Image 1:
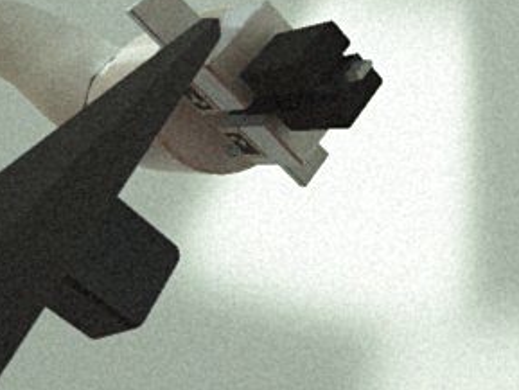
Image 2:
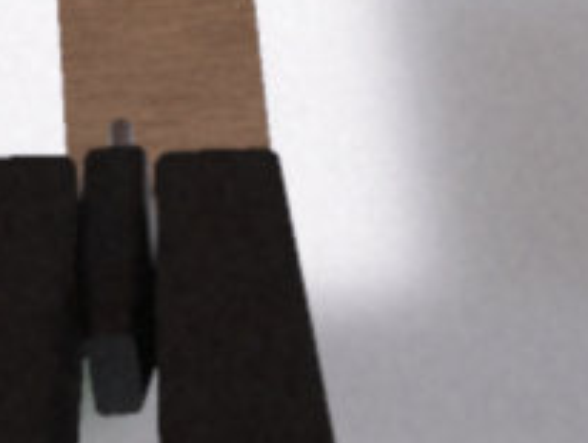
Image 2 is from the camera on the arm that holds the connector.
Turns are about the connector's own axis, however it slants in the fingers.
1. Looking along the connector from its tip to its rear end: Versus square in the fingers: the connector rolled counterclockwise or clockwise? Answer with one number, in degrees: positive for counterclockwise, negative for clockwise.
-4

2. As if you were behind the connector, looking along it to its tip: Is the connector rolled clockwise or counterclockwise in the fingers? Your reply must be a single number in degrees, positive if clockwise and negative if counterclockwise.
-4
